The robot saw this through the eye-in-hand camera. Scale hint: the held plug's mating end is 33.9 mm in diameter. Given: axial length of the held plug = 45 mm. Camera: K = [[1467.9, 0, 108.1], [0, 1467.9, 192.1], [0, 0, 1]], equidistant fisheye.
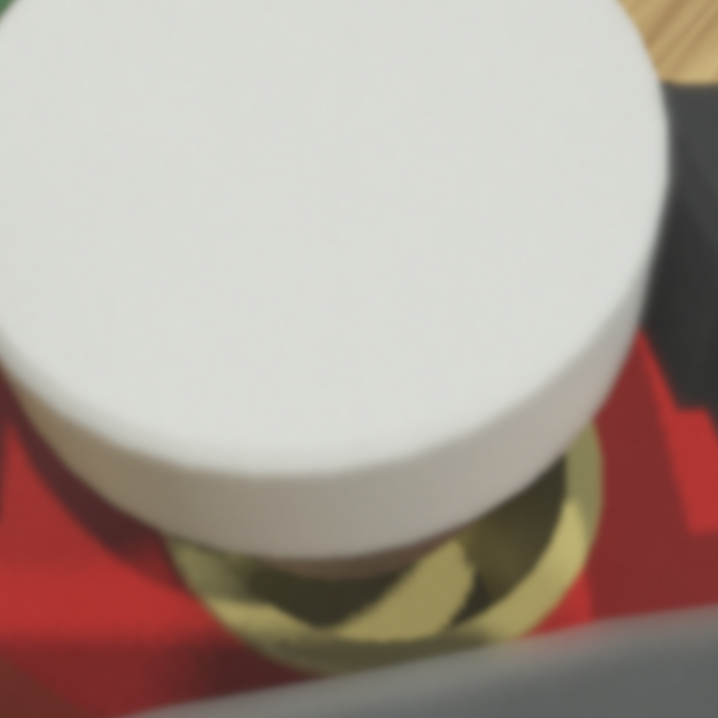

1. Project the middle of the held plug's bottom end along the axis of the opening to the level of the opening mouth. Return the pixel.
[341, 432]
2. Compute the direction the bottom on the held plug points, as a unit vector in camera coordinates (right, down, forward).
[0.21, 0.55, 0.81]
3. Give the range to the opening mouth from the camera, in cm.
13.3 cm
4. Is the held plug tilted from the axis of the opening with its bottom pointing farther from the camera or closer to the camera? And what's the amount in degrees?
farther, 5 degrees
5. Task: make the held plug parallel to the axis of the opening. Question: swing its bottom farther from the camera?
no
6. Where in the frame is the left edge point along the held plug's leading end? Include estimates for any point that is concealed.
[176, 399]
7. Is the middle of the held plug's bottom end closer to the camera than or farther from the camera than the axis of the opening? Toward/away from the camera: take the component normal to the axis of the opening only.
farther
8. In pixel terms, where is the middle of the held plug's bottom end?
[343, 414]
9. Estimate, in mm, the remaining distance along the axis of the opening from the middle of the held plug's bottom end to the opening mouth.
3.3 mm
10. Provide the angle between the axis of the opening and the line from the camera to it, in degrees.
28 degrees
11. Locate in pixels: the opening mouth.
[380, 460]
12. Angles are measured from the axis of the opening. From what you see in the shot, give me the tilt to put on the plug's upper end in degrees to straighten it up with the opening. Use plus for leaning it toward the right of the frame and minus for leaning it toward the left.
7°
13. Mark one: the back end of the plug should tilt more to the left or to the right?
right
